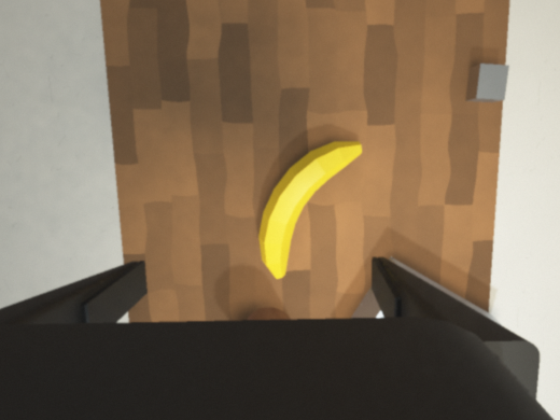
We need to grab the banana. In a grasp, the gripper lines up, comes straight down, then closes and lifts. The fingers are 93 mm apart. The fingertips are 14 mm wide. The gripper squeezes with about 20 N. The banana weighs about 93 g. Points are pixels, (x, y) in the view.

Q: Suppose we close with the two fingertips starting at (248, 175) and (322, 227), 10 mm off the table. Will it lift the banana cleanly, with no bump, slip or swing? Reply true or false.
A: true
